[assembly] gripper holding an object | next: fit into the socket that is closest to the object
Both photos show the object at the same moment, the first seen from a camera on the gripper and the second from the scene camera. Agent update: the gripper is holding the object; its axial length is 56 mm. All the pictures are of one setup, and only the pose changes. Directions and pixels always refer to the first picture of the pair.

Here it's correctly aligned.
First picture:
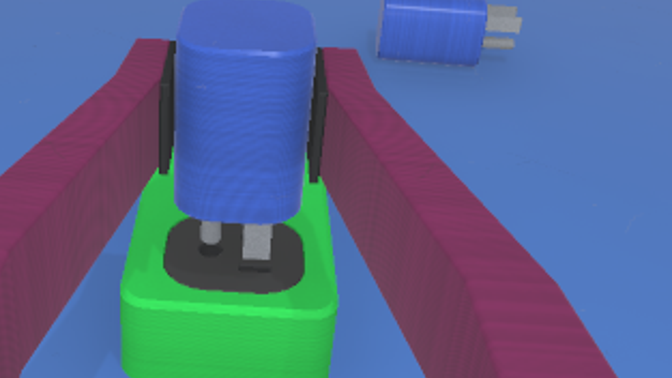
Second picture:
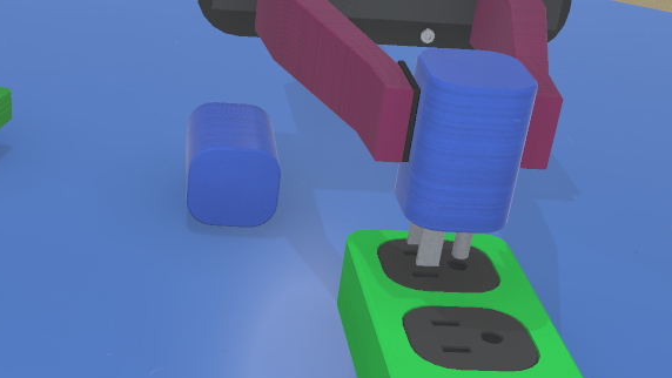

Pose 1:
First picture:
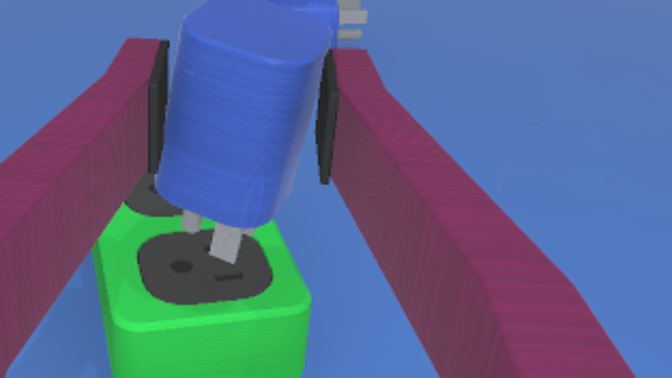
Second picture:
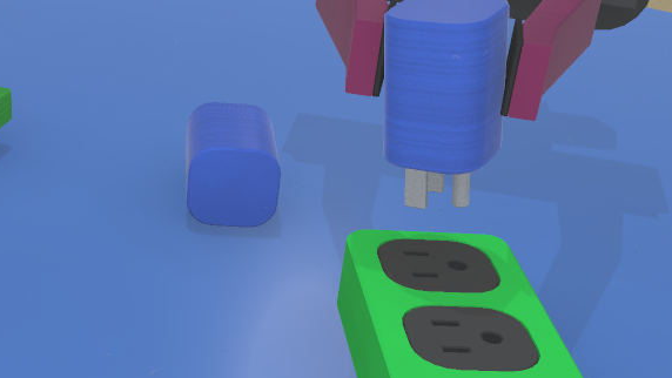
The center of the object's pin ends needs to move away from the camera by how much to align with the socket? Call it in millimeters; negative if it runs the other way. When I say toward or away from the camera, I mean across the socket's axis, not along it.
+9.6
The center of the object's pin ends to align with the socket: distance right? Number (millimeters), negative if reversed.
-1.9

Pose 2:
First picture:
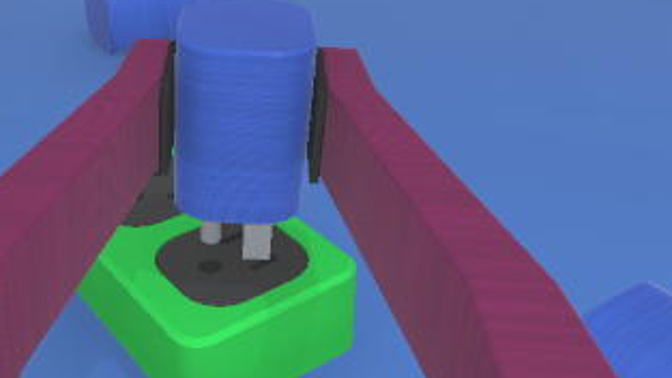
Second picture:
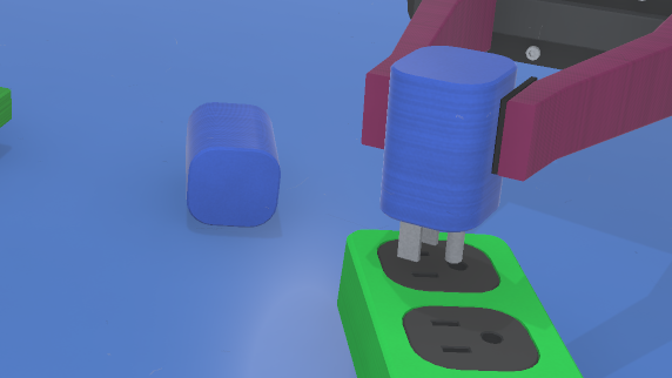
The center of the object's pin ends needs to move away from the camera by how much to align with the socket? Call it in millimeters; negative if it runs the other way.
-1.8
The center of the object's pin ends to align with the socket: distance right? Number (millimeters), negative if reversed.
-1.1

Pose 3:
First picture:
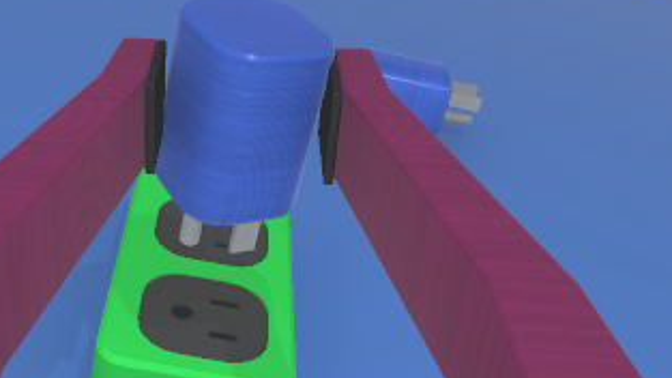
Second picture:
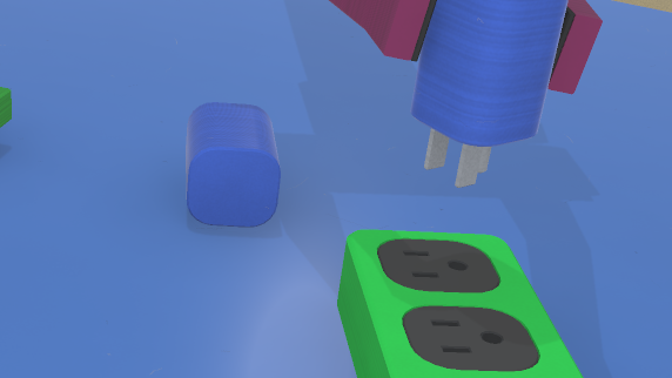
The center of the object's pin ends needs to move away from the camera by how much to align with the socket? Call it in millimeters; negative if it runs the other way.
+3.8
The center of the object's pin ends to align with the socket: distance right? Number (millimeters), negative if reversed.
+2.7

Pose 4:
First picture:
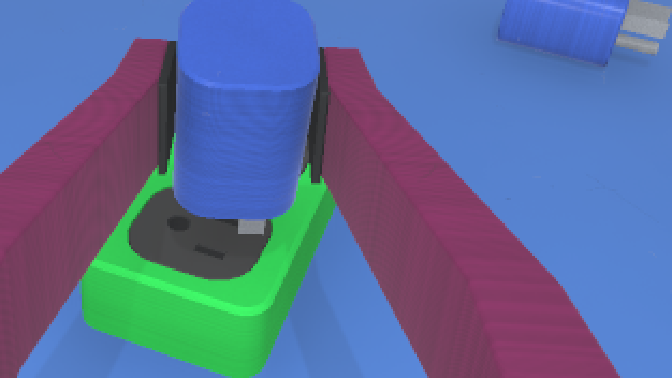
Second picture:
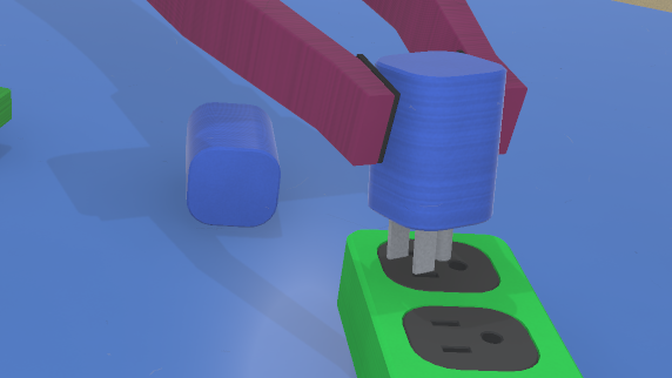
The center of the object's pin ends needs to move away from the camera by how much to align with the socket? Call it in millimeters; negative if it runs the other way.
-3.3
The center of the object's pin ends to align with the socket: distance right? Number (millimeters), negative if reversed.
-7.0

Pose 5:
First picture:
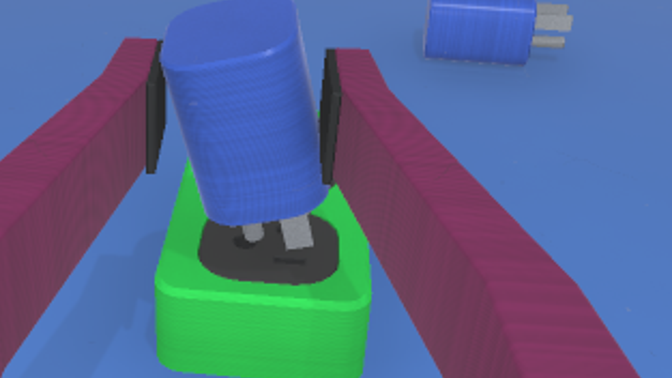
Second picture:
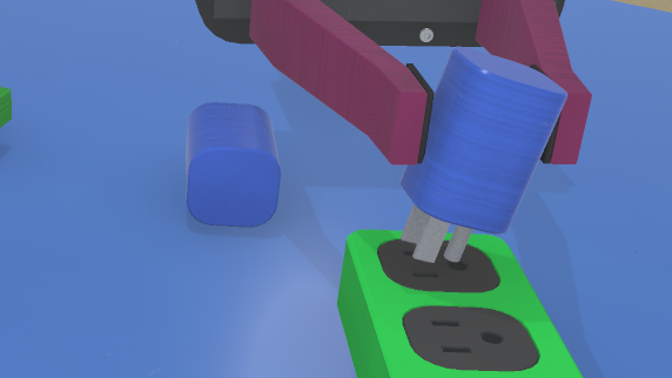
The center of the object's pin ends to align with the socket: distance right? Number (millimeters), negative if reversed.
-2.1
